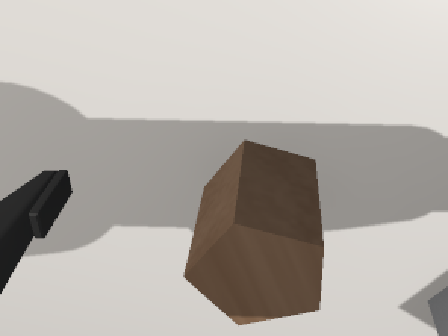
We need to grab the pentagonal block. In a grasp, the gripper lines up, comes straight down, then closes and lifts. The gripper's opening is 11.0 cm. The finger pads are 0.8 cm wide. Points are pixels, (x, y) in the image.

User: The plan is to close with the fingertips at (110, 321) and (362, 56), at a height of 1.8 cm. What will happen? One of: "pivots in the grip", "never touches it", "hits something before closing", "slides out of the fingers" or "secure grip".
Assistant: secure grip
